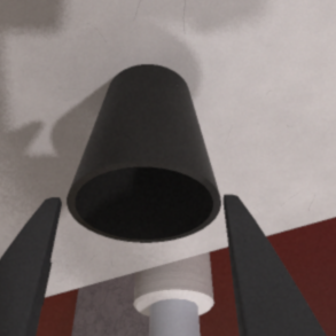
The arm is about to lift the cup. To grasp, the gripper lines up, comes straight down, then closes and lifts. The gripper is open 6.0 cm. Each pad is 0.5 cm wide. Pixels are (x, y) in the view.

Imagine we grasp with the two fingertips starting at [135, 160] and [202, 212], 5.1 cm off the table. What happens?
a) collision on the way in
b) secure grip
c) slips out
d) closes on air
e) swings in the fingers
b
